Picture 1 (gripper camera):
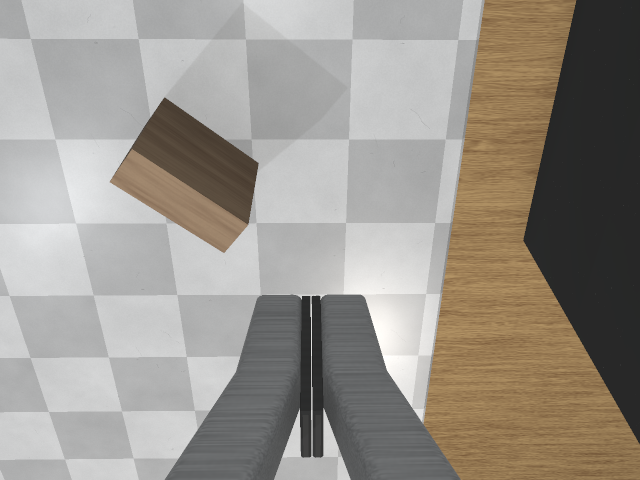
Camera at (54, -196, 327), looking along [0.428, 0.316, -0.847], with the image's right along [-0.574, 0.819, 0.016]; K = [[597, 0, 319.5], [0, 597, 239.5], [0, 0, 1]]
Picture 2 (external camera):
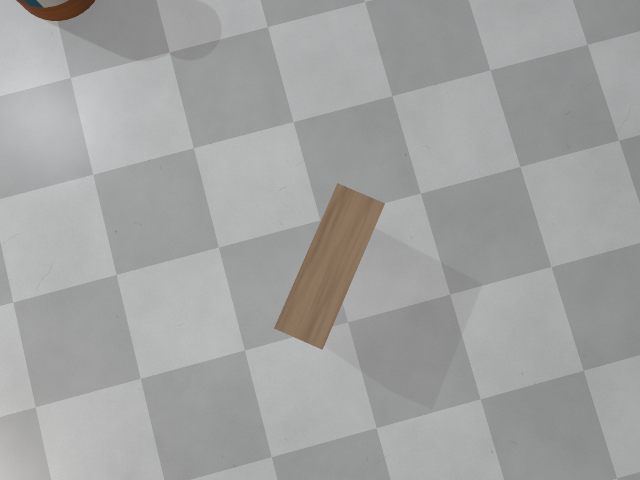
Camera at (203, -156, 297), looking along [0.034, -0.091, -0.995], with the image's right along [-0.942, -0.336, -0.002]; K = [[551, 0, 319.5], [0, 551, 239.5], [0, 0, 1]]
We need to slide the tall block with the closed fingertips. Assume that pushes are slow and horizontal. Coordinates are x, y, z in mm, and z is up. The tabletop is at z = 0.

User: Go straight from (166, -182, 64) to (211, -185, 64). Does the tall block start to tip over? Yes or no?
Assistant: Yes
